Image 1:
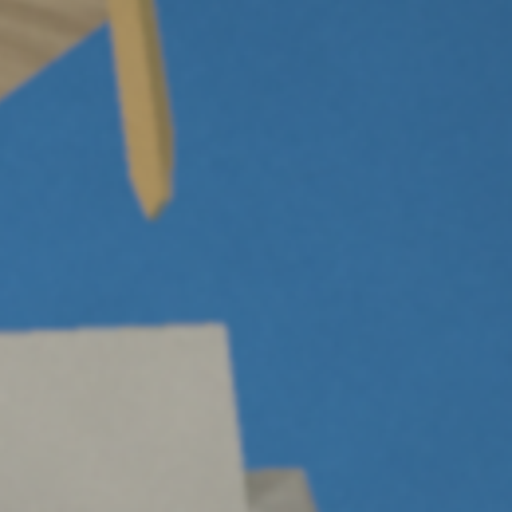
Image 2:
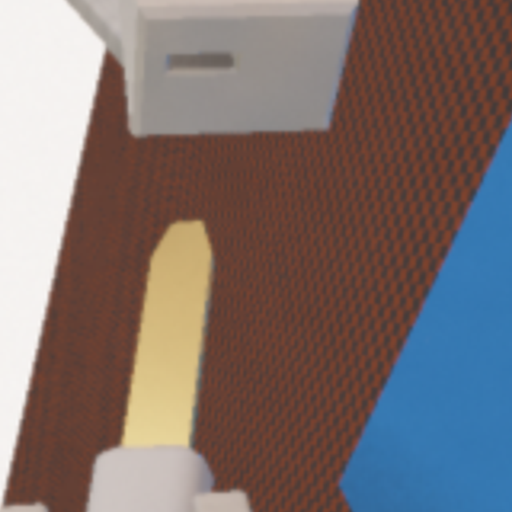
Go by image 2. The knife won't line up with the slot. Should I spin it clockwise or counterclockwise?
Spin it 18° clockwise.

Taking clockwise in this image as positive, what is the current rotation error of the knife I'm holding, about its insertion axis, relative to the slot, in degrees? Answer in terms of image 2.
-18°

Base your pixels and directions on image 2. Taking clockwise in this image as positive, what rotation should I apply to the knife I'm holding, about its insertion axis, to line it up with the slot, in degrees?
+18°

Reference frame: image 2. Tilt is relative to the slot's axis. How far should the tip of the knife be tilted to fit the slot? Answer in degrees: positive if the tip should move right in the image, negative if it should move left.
-11°

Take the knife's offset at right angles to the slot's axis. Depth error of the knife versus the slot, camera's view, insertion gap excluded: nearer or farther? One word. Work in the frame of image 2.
farther

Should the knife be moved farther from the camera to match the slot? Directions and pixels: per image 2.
No

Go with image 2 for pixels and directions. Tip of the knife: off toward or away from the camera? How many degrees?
Away, 5°

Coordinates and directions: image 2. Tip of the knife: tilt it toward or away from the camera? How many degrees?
Toward, 5°

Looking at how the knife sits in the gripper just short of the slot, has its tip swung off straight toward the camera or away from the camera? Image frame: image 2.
Its tip has swung 5° away from the camera.

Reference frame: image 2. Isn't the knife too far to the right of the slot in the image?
No
